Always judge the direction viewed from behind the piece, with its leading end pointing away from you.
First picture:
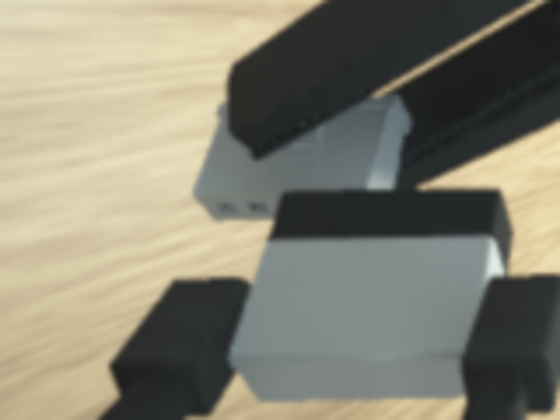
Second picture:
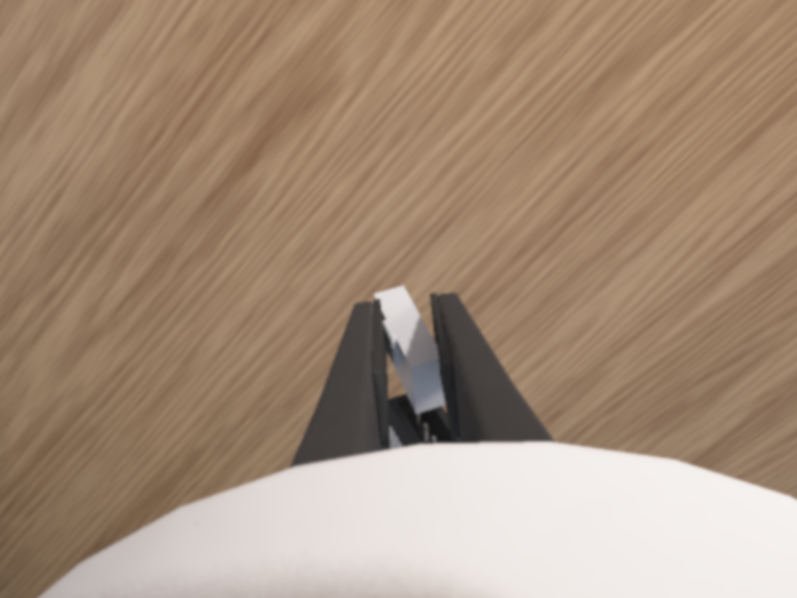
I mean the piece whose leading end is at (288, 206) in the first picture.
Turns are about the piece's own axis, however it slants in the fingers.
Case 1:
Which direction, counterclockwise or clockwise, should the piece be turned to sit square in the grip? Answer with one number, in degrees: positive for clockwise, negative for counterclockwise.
15
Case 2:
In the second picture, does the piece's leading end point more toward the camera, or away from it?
Away
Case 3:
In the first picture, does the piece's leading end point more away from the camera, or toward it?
Toward
